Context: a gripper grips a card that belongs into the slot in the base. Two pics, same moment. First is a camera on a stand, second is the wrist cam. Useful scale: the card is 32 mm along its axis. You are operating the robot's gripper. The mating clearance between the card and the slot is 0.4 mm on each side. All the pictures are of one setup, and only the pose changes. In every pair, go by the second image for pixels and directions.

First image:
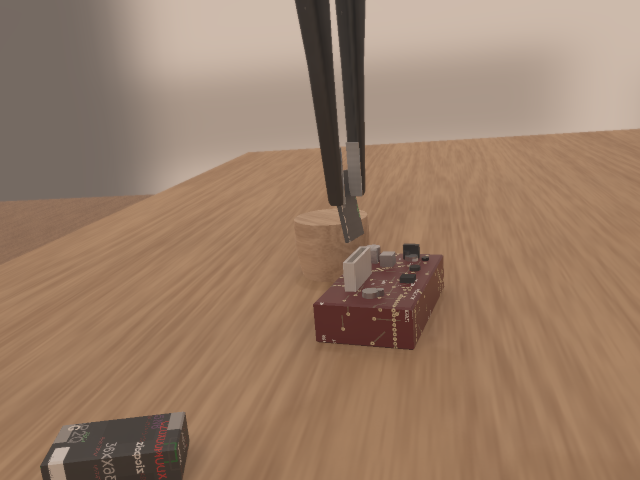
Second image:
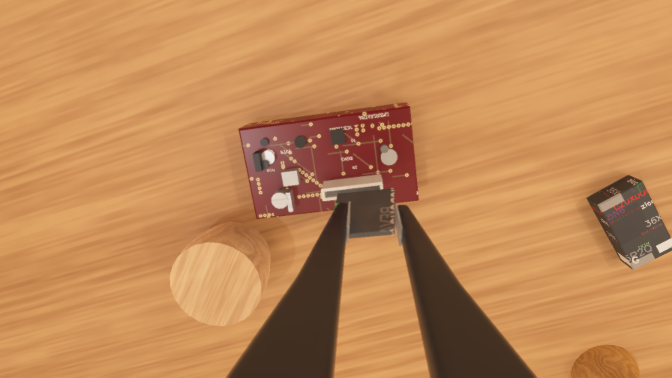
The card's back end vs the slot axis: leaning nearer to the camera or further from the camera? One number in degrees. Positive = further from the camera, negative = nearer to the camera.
12

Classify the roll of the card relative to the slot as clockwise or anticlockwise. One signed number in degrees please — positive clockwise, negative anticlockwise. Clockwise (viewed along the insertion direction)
-1

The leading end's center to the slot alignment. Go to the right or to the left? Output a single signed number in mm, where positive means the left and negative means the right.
6.0

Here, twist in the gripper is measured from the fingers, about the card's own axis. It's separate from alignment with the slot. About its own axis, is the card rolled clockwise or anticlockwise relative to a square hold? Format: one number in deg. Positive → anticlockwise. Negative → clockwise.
11
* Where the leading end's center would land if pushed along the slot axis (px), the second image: [365, 186]

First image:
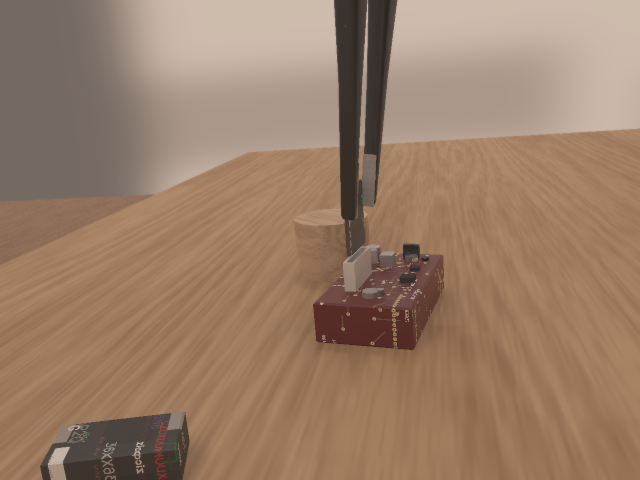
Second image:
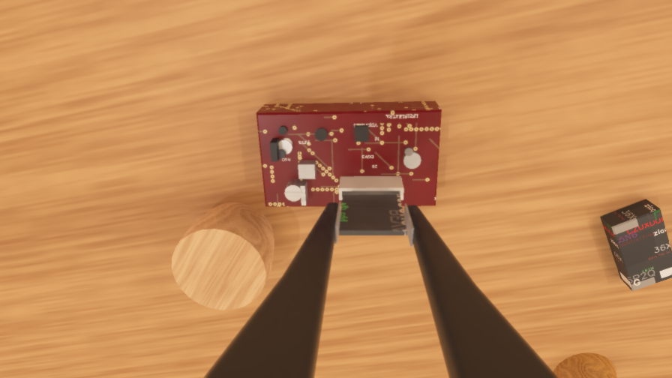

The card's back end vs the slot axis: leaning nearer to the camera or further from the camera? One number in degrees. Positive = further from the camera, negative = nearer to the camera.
0

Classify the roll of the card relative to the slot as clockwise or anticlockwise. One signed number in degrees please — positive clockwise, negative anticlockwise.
0

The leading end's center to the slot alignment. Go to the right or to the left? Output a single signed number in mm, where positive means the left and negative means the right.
0.0

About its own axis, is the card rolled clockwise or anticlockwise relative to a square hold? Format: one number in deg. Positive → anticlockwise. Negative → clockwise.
2
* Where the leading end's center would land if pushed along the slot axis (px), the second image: [371, 194]

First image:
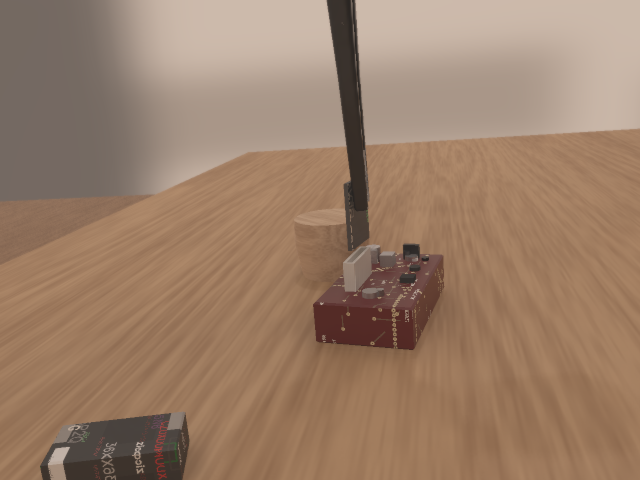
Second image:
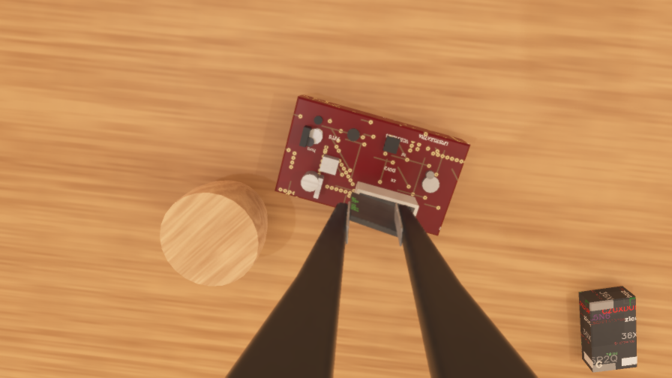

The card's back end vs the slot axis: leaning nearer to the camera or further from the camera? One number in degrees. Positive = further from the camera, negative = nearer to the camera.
0

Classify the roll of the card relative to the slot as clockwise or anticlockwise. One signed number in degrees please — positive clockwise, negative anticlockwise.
4

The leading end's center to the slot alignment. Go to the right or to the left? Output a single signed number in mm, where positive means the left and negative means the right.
-3.5

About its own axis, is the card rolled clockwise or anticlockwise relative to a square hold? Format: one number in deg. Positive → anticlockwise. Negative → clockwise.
-18
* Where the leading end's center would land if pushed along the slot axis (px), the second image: [377, 200]
